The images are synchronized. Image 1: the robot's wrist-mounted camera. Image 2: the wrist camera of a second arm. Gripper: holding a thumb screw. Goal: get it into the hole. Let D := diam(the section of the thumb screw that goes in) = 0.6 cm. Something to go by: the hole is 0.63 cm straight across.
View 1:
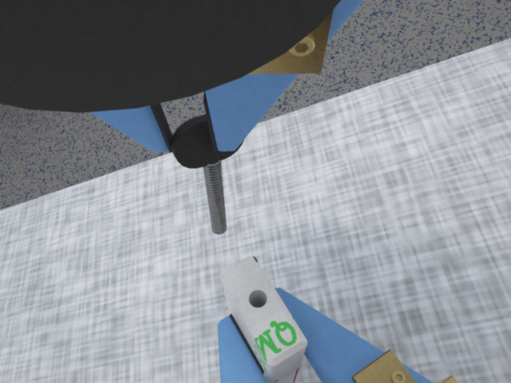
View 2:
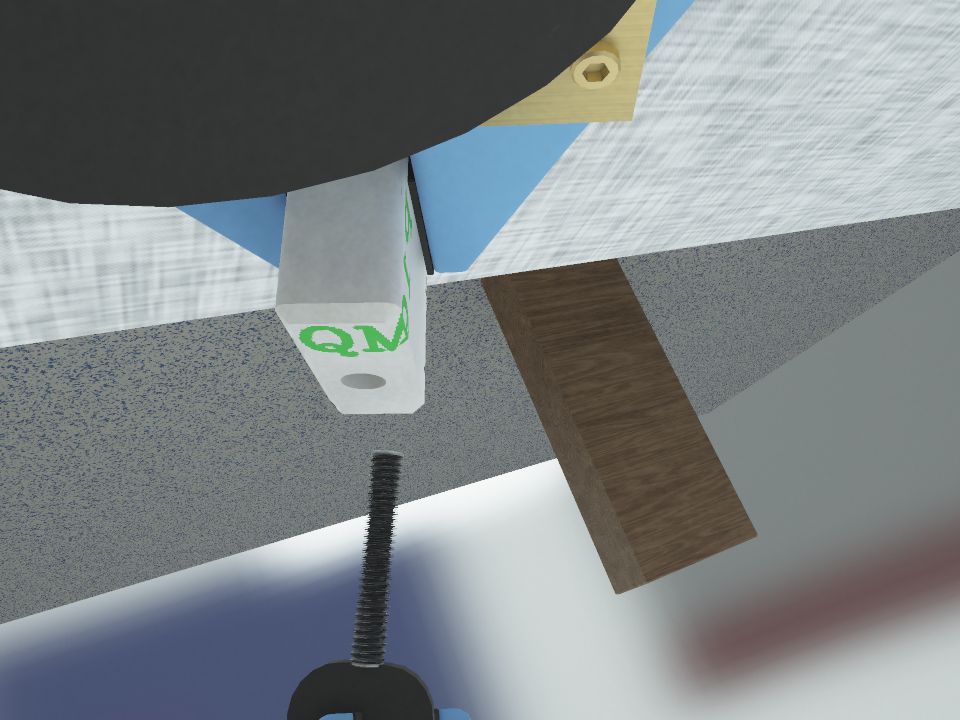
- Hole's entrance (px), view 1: (257, 298)
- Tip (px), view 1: (219, 229)
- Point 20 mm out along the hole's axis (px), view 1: (257, 273)
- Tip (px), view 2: (387, 452)
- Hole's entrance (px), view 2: (363, 381)
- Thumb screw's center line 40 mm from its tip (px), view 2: (363, 699)
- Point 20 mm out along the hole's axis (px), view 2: (355, 527)
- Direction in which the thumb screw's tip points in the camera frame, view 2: [0.07, -0.96, 0.26]
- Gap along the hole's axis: 2.1 mm
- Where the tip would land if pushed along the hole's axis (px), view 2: (388, 440)
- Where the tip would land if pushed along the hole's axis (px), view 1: (219, 231)
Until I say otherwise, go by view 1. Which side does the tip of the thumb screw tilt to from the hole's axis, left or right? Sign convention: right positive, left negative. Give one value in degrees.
-1
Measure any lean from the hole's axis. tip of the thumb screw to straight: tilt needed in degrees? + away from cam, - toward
+8°
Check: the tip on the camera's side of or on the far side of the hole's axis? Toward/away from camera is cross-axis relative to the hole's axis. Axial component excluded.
Far side
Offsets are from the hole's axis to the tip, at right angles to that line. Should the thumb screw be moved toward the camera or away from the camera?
toward the camera
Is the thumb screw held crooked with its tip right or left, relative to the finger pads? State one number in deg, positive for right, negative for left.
0
